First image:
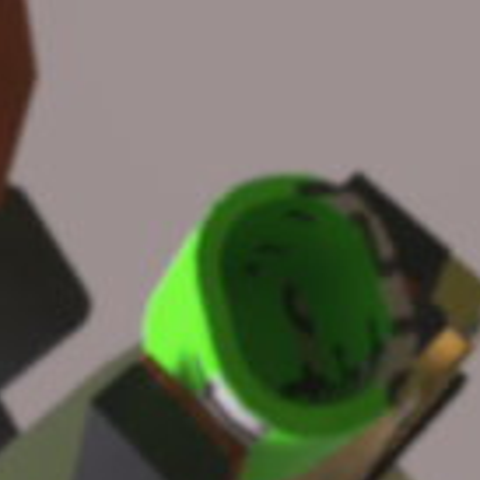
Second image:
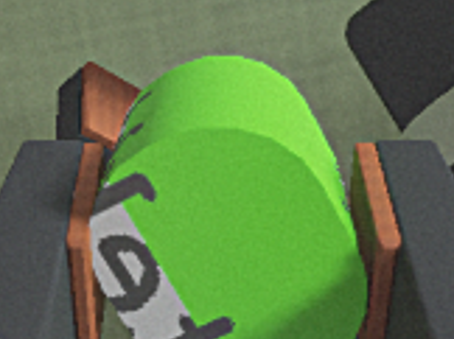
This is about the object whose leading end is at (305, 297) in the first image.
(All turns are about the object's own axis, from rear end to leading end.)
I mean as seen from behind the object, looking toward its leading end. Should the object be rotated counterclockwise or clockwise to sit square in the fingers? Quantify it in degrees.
28.5° clockwise
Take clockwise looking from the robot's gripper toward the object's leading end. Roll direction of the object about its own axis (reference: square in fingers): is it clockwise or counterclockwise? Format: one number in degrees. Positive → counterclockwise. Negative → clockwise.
28.5
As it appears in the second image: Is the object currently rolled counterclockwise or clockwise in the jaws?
Counterclockwise
